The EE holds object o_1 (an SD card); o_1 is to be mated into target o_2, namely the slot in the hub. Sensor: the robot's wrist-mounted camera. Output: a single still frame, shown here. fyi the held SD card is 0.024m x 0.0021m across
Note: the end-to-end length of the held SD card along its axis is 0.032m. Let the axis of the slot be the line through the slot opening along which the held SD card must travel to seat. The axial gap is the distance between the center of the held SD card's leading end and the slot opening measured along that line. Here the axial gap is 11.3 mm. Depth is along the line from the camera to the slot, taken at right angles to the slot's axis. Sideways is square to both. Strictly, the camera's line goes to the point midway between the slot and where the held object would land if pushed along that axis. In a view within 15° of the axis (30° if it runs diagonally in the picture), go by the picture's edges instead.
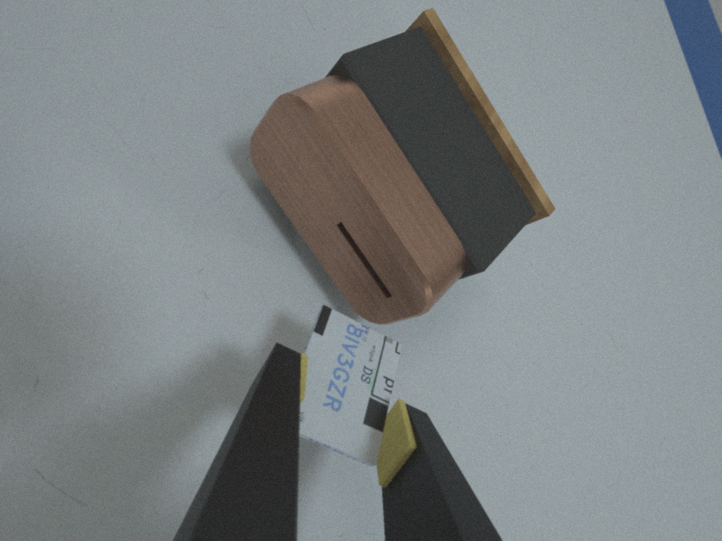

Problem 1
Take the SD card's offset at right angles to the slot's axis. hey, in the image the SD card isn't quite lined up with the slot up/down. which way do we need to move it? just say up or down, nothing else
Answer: up
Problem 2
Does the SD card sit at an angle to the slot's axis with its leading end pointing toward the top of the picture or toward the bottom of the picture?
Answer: Up
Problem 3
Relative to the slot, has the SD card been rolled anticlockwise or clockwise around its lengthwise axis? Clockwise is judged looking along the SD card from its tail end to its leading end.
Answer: Anticlockwise
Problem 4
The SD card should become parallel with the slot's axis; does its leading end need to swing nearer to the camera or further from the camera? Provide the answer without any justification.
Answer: Nearer
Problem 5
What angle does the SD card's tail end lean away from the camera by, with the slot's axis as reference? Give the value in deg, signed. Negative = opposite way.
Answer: -6
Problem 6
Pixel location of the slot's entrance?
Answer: (364, 260)
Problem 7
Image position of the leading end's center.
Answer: (361, 325)
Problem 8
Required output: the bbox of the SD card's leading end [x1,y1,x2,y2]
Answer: [320, 304, 402, 346]
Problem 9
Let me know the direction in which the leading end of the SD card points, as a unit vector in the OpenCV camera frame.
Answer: [0.24, -0.75, 0.62]
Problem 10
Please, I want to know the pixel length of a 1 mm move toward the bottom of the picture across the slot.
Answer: 3.7
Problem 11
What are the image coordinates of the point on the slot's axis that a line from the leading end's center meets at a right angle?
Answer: (336, 283)
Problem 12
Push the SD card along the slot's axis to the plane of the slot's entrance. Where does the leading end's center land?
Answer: (387, 301)
